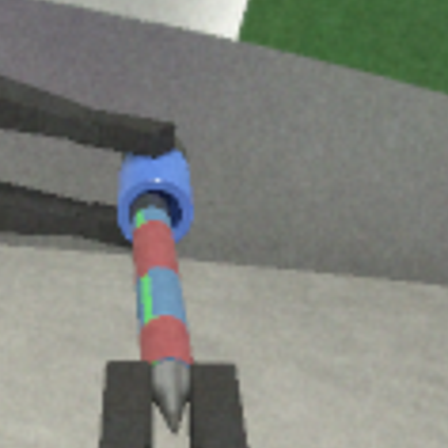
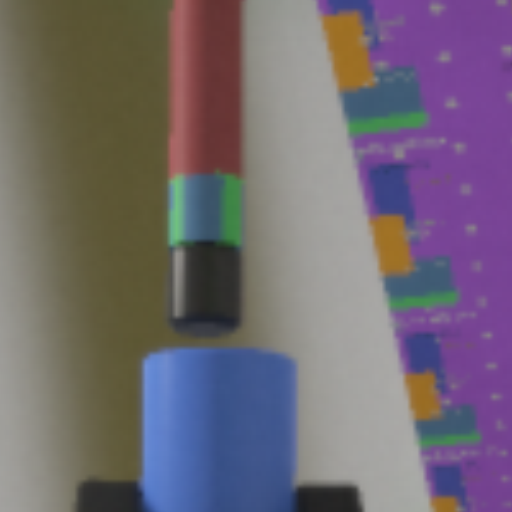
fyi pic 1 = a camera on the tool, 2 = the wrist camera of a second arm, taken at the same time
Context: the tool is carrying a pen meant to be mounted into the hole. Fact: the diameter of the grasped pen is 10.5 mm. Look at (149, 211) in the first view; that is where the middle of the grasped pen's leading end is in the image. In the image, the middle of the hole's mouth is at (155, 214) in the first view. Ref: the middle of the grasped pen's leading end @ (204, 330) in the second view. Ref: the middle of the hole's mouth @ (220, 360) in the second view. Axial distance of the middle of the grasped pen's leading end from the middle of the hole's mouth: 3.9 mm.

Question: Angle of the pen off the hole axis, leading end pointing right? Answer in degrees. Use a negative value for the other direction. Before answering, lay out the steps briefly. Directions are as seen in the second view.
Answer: Leading end at (204, 330)
30 mm back along its center line: (207, 127)
If it were straight, that would be at (207, 125)
The difference has a component of 0.1 px left
At about 7.04 px/mm, that's 0.1 / 7.04 = 0.0 mm
Its back end leans asin(0.0 / 30) = 0° that way
Final answer: 0
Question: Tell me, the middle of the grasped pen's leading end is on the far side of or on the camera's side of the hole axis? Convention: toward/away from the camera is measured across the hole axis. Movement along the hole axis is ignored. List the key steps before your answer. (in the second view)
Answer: The second view: leading end at (204, 330), hole at (220, 360)
The first view: leading end at (149, 211), hole at (155, 214)
Let g be the gap along the axis, d the offset away from the second view's camera, and s the offset to the right in the second view
s ≈ -2.2 mm
In the second view it looks 4.1 mm out along the axis: 0.99 g - 0.17 d = 4.1
In the first view it looks -1.5 mm across the axis (right is positive): 1.0 d - 0.04 s = -1.5
Solving: g = 3.9 mm, d = -1.6 mm
Final answer: camera's side
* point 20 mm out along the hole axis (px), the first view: (155, 240)
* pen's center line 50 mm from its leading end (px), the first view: (157, 284)
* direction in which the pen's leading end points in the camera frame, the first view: [-0.05, -0.51, 0.86]
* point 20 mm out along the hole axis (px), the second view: (221, 221)
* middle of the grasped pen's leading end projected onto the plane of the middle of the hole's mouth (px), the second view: (204, 358)
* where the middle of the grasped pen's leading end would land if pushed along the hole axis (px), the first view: (149, 206)
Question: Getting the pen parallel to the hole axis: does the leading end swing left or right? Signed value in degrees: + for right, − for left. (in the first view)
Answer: 2
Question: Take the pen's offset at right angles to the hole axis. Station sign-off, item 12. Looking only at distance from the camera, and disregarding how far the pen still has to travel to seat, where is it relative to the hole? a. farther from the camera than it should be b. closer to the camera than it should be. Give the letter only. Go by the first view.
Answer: b
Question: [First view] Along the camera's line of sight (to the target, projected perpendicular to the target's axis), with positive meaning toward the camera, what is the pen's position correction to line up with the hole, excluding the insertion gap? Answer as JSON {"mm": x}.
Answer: {"mm": -2.3}
